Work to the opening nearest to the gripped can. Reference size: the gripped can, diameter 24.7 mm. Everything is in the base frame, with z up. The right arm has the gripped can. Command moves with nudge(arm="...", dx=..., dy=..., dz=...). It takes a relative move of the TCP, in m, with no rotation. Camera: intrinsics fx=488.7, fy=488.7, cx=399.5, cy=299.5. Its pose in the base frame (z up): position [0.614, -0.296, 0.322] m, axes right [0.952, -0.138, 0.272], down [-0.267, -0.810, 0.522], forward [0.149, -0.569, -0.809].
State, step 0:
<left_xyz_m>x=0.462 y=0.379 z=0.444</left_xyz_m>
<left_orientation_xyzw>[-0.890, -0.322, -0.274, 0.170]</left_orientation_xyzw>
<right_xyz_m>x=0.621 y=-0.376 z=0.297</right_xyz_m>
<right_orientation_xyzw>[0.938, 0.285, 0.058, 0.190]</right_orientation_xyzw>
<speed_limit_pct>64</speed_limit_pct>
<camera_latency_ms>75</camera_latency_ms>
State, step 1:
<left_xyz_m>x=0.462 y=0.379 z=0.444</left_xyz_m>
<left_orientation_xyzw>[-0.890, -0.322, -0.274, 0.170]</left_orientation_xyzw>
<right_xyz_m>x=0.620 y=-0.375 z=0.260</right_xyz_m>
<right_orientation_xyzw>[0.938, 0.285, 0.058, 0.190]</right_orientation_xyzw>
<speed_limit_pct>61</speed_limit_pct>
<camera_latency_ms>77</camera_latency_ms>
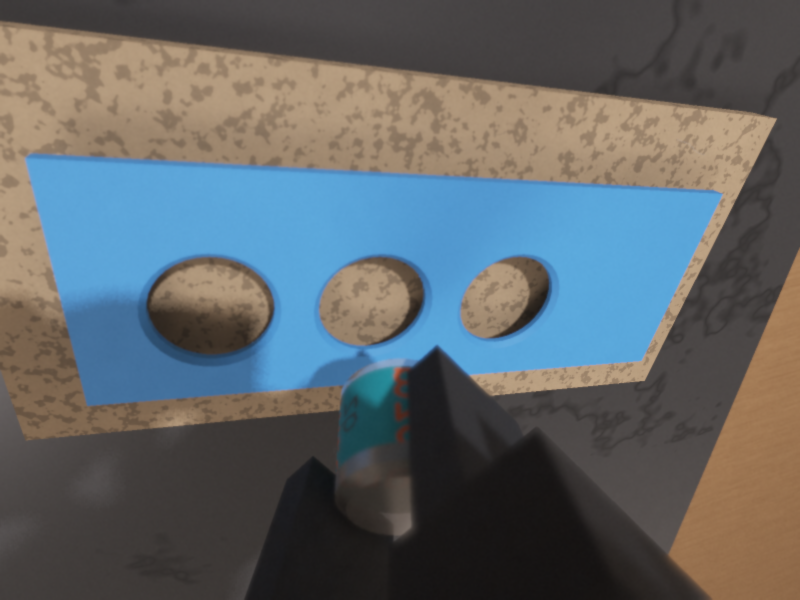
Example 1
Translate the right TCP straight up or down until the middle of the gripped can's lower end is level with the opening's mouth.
nudge(arm="right", dx=0.000, dy=0.000, dz=-0.027)
